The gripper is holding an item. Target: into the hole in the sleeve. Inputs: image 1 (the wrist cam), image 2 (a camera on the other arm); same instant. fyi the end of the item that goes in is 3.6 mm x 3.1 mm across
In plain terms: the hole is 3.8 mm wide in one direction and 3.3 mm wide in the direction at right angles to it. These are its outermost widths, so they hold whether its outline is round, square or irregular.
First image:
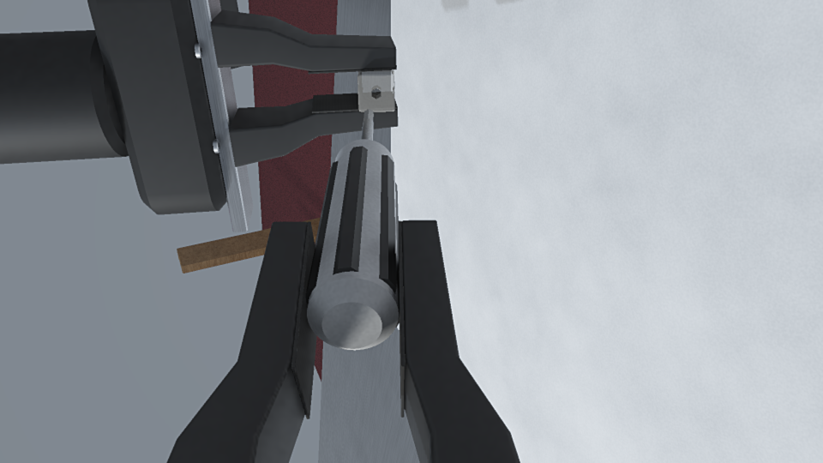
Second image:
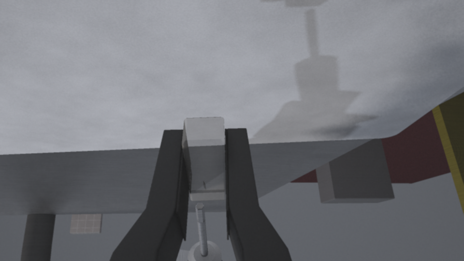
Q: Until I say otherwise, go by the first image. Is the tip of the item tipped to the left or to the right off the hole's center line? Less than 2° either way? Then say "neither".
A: neither
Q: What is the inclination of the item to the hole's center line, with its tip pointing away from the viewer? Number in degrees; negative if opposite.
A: -0.9
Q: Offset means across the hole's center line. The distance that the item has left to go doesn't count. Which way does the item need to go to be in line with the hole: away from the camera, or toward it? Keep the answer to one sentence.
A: It needs to go toward the camera.
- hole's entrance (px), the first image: x=376, y=93
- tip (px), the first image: x=369, y=113
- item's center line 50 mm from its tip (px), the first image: x=364, y=175
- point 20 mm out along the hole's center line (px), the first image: x=375, y=111
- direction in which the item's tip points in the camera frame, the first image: [-0.03, -0.50, 0.86]
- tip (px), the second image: x=199, y=206
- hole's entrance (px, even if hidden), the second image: x=208, y=186
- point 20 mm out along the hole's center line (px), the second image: x=211, y=214
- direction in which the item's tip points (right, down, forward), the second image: [0.00, -0.73, -0.69]
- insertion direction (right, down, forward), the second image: [-0.01, -0.73, -0.69]
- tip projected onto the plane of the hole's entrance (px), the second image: x=197, y=192
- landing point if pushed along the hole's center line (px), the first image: x=369, y=105
